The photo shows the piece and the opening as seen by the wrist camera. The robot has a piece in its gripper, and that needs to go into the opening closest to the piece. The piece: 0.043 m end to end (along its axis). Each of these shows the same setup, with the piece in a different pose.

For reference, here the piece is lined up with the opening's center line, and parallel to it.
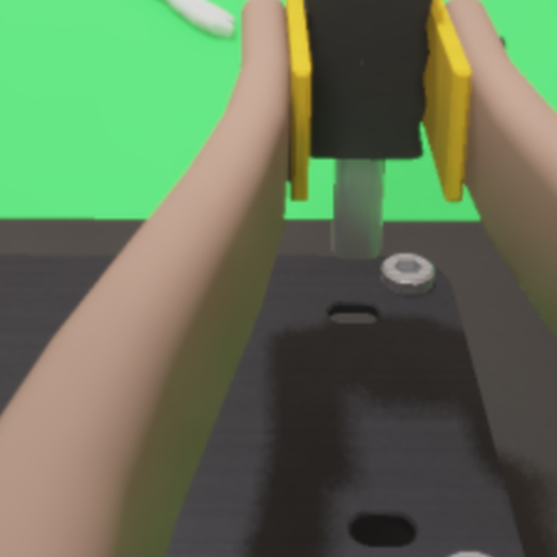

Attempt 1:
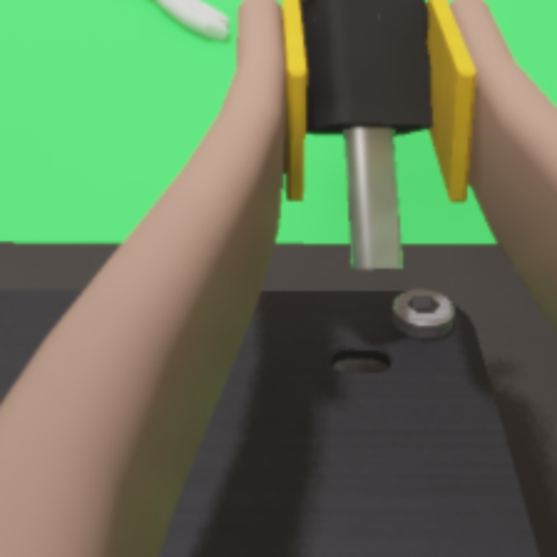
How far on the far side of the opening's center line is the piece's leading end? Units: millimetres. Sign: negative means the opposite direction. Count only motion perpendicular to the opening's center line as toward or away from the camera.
+6.2
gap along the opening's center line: 7.1 mm

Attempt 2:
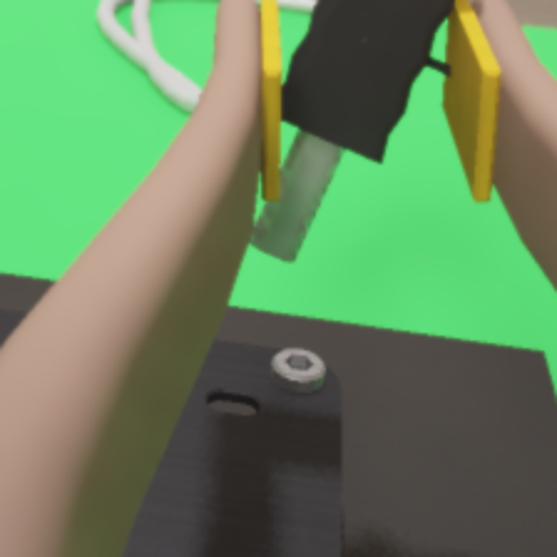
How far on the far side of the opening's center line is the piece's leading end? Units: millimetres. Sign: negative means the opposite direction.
+0.2
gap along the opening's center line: 20.0 mm

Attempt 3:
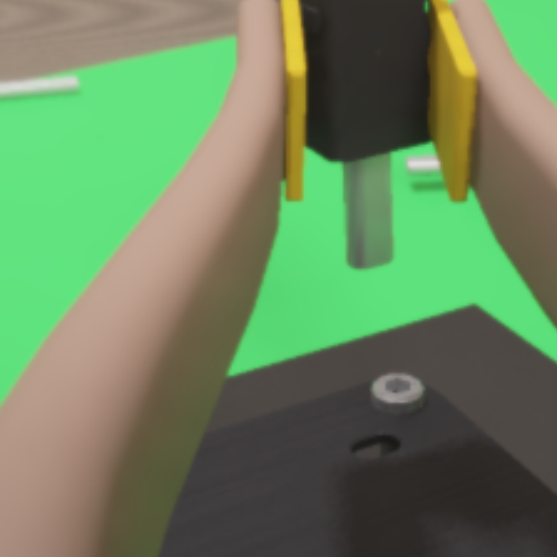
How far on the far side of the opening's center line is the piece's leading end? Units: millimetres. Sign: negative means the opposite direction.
+0.1
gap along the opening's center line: 24.0 mm

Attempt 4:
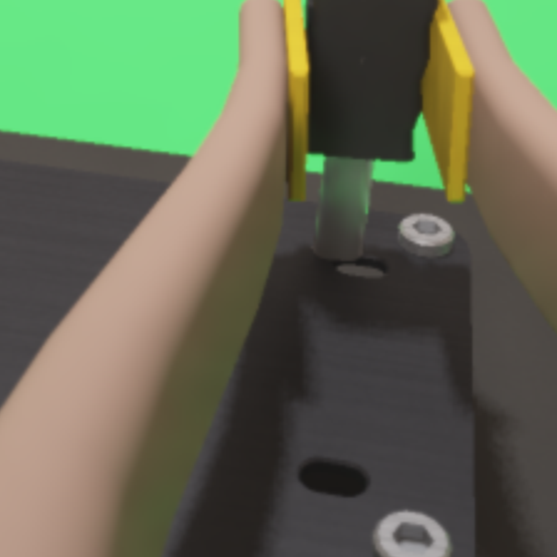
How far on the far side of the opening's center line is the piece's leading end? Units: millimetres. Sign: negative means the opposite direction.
+1.5
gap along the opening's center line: 0.3 mm

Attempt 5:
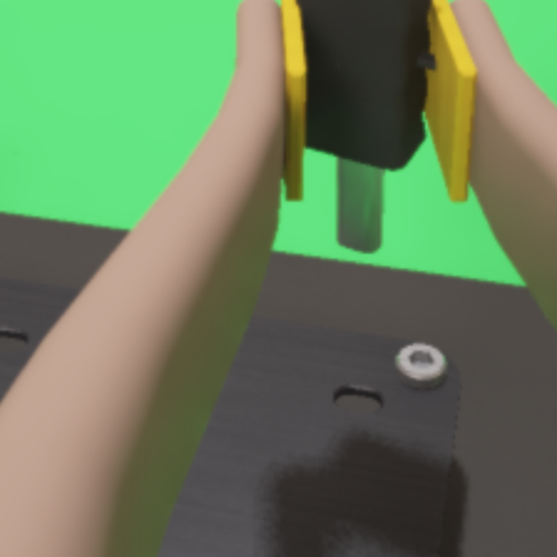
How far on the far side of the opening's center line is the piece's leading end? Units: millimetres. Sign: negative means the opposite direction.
-1.4
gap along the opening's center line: 26.4 mm

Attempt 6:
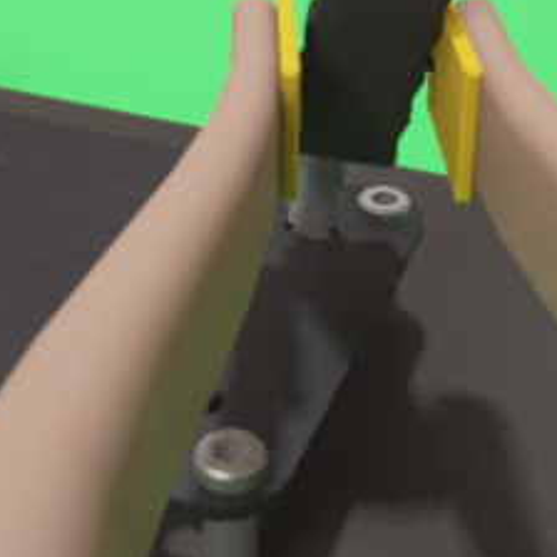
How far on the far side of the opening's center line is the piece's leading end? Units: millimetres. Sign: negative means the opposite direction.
0.0
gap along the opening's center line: 0.9 mm
